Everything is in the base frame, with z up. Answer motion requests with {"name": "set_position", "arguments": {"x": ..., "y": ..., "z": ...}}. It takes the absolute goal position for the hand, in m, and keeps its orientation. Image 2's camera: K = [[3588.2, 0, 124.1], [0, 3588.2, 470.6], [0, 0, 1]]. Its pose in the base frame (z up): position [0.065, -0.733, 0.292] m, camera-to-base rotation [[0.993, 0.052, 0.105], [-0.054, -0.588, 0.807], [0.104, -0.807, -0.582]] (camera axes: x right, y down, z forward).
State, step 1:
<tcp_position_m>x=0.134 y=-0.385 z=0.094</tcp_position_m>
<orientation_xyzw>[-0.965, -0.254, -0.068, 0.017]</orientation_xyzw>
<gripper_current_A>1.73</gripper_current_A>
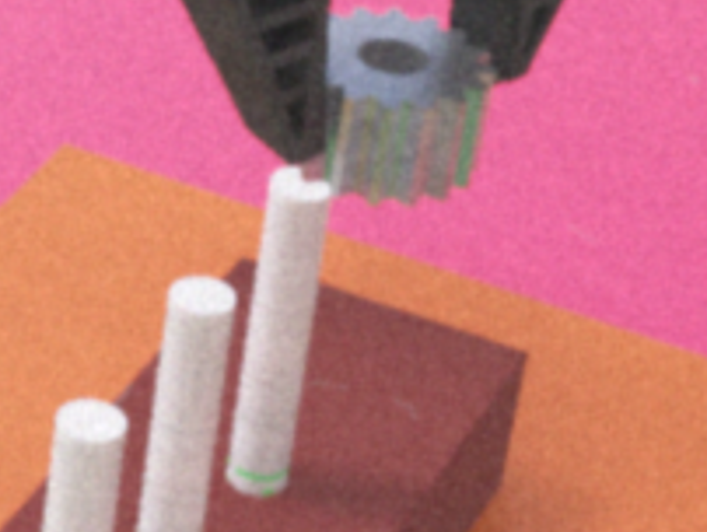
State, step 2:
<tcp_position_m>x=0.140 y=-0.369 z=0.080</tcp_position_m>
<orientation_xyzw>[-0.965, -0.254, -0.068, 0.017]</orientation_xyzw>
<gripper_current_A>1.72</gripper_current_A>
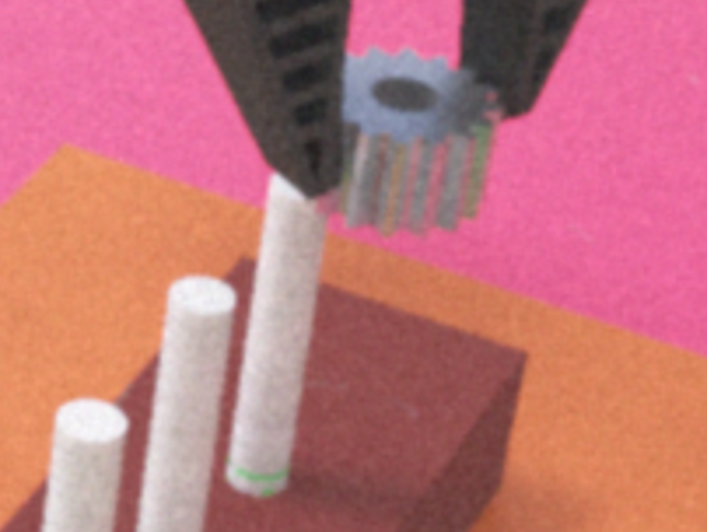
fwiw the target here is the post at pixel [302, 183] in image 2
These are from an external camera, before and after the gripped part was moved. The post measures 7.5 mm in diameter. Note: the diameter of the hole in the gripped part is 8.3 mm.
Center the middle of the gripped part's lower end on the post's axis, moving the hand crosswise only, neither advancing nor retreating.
{"name": "set_position", "arguments": {"x": 0.130, "y": -0.364, "z": 0.080}}
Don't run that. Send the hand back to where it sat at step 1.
{"name": "set_position", "arguments": {"x": 0.134, "y": -0.385, "z": 0.094}}
